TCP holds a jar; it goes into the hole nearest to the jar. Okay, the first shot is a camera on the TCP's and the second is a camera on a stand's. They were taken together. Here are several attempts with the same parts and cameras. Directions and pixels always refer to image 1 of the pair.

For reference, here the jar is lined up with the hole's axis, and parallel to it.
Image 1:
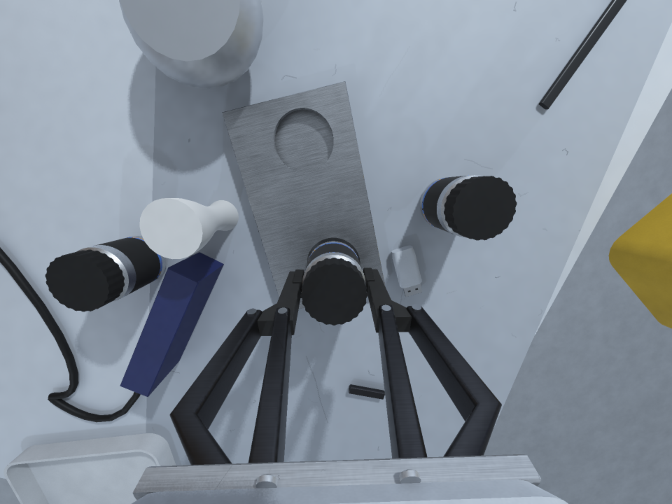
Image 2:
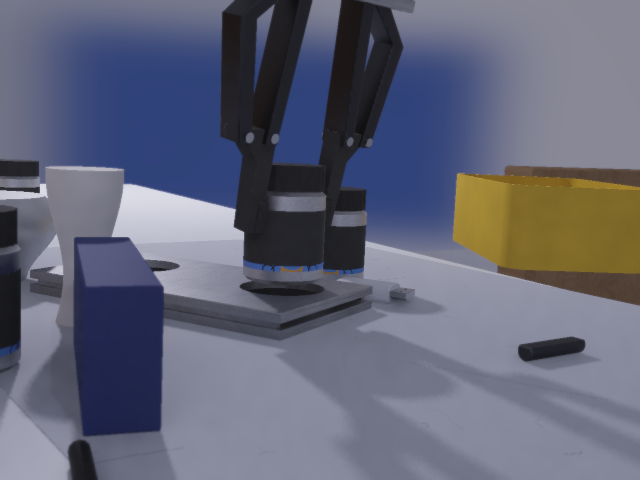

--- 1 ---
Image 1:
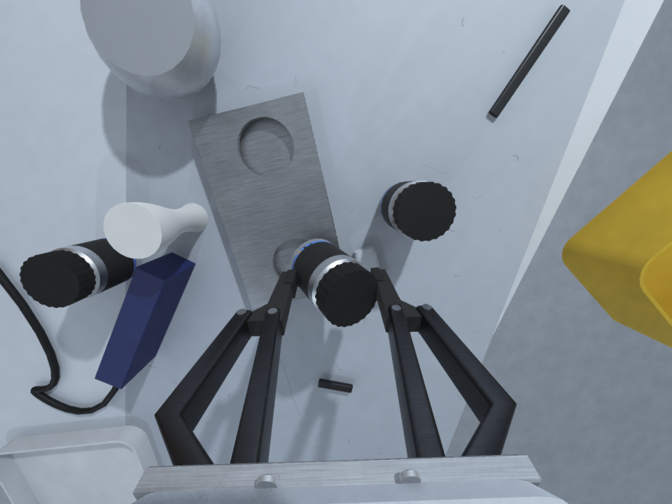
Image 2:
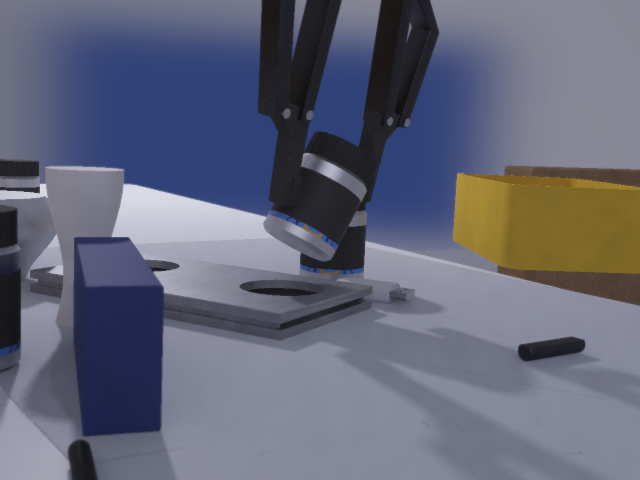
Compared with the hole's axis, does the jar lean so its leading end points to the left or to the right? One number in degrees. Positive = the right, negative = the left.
-29

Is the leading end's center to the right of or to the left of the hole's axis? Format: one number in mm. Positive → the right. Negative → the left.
11.1
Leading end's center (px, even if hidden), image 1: [313, 262]

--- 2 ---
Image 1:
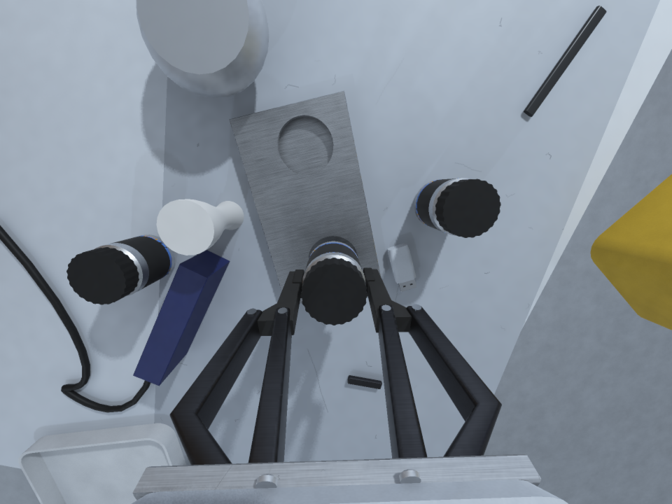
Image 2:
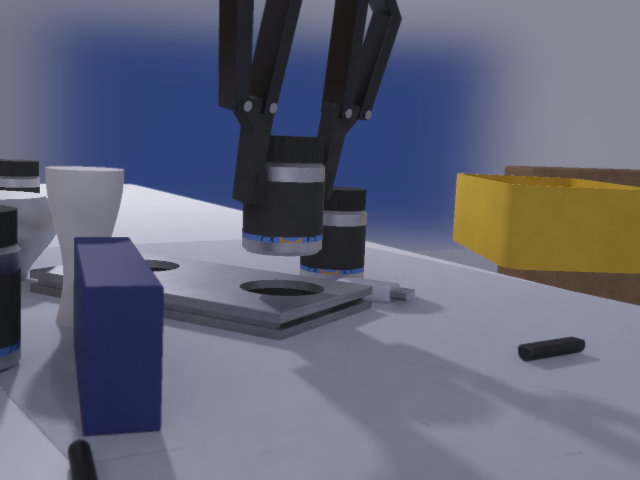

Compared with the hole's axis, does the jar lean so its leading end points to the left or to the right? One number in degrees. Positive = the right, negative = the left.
0
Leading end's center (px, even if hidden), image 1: [333, 265]

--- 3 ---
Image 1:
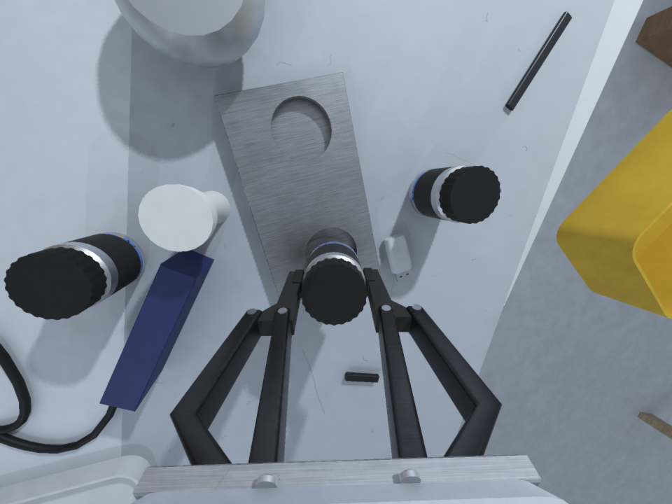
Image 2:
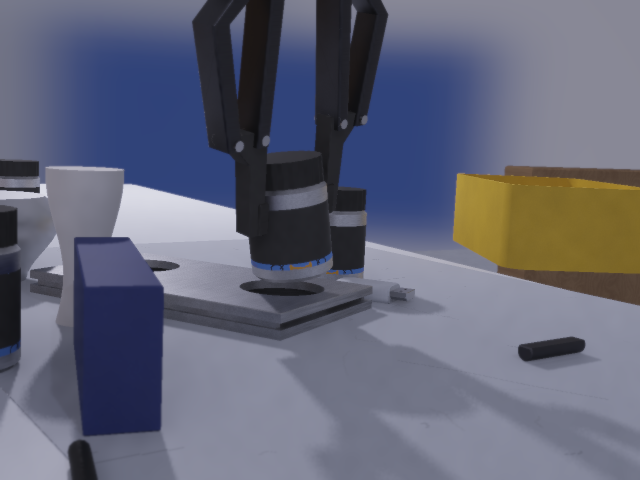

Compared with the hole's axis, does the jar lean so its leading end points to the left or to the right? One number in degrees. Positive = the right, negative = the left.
10

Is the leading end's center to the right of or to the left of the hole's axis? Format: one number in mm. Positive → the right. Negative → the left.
-0.2
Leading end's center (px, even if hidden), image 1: [333, 265]

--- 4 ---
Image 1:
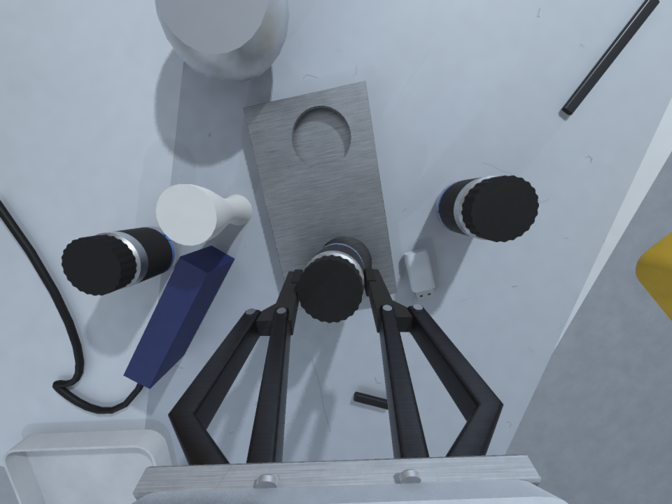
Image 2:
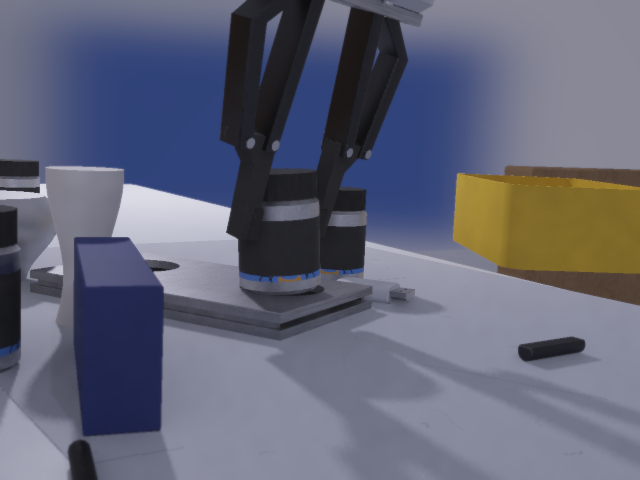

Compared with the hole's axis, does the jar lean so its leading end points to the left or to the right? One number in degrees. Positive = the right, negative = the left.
4

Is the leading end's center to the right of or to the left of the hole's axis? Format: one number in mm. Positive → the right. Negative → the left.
-4.9
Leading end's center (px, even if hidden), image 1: [338, 267]

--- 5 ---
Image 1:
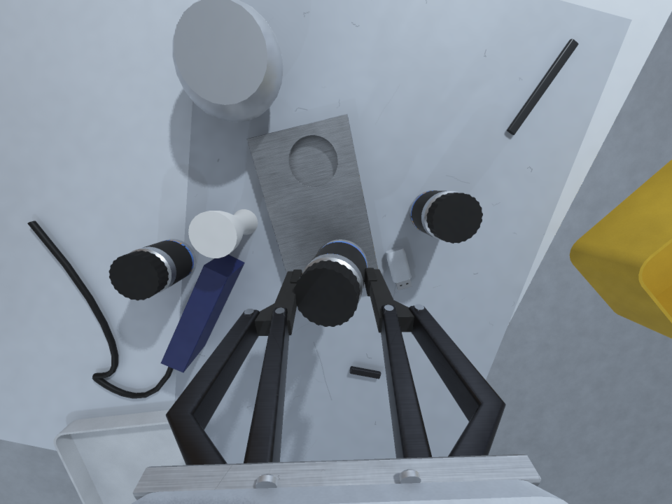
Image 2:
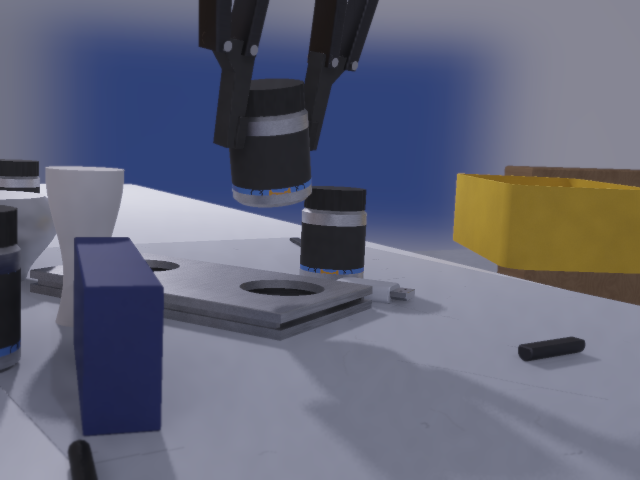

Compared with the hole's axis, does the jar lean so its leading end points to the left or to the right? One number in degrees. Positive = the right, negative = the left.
13

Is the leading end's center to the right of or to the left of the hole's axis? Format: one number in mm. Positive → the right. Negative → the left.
4.1
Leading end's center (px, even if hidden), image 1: [342, 263]
